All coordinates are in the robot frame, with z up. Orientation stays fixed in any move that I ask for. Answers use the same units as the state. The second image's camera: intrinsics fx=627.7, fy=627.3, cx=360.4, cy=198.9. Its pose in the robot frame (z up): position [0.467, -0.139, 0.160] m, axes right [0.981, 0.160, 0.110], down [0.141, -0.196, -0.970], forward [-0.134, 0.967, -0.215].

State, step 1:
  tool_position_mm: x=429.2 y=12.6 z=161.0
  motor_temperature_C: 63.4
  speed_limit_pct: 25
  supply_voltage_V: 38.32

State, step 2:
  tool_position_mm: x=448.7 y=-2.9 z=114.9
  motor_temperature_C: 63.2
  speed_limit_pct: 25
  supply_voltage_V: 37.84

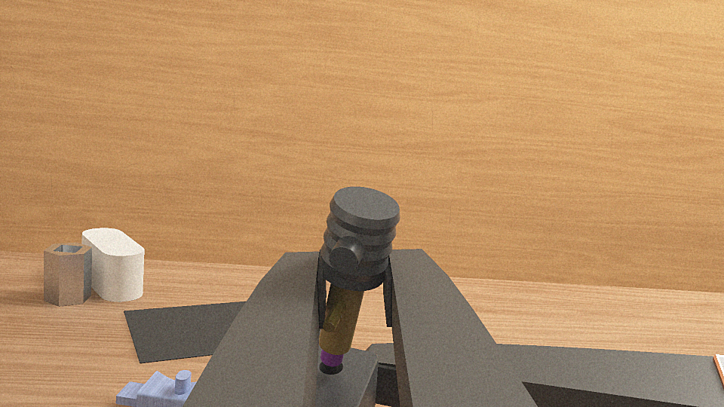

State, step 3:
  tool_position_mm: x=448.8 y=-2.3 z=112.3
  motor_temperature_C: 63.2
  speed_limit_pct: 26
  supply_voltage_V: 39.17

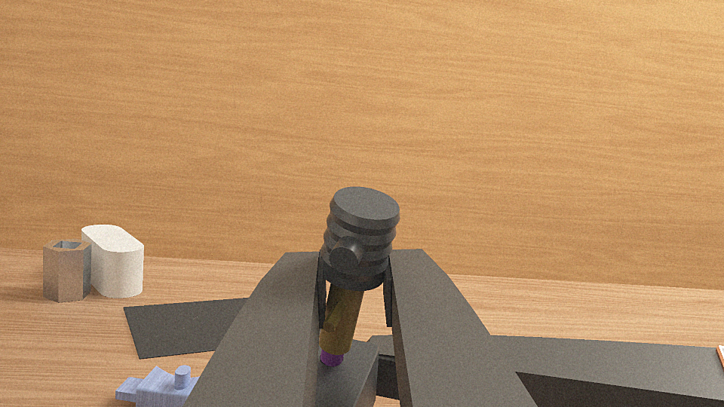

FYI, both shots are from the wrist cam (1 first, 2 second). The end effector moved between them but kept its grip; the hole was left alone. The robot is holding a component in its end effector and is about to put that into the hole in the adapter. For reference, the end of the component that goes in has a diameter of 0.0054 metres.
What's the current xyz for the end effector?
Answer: x=448.8 y=-2.3 z=112.3

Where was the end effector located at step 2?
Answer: x=448.7 y=-2.9 z=114.9
